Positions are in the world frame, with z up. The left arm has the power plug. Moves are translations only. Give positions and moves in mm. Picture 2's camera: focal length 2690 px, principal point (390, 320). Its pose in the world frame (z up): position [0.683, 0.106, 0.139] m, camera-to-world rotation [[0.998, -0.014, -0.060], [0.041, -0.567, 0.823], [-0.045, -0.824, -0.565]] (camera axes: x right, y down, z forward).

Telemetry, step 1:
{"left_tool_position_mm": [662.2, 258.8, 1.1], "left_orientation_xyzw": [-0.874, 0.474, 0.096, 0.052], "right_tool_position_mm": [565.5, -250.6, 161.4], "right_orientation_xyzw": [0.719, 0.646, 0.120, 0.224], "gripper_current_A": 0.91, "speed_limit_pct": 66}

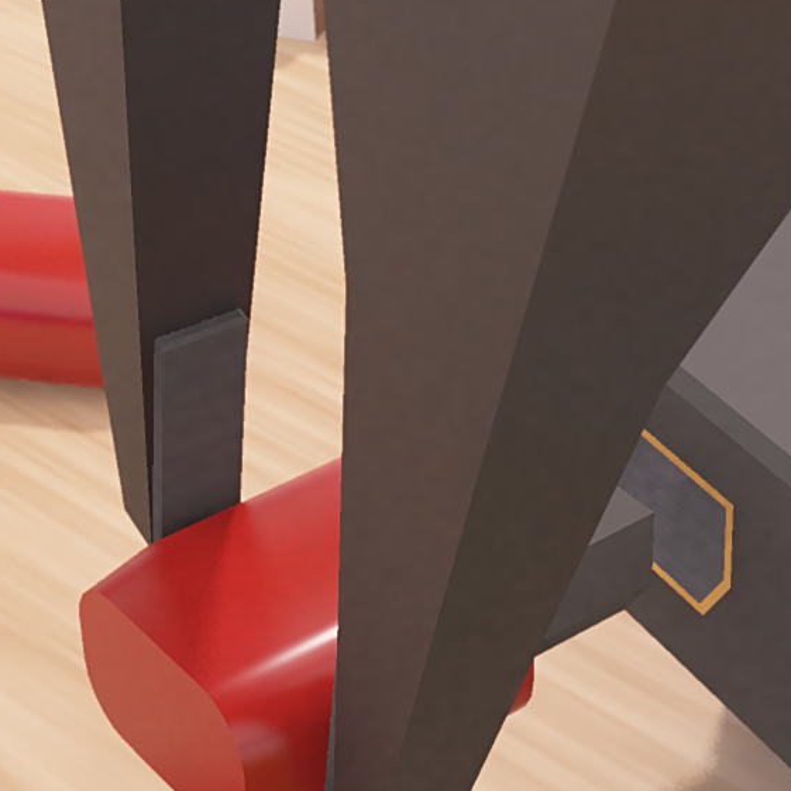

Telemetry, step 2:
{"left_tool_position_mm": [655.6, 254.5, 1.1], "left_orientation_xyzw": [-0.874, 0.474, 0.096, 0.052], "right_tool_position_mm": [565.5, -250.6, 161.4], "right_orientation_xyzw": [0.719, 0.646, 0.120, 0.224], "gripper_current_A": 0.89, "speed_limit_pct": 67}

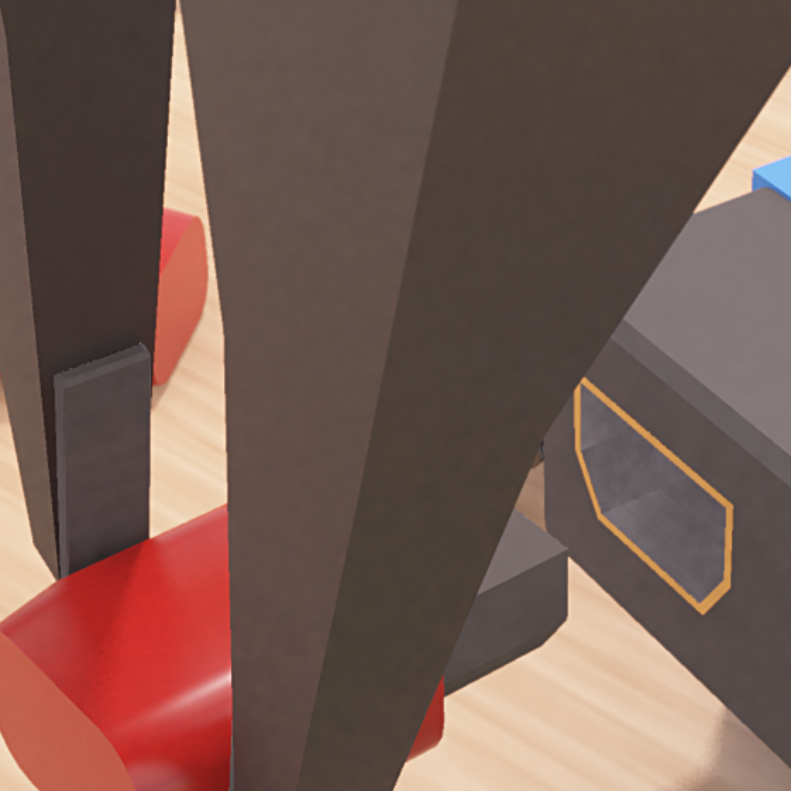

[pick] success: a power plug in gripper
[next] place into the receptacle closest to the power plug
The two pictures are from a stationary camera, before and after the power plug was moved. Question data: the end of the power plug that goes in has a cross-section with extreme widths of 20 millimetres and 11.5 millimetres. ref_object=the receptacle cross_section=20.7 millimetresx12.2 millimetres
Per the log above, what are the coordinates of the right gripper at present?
[565.5, -250.6, 161.4]

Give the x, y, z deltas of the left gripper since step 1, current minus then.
[-6.6, -4.3, 0.0]

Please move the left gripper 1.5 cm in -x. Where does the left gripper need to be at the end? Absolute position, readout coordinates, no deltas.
[640.6, 254.5, 1.1]
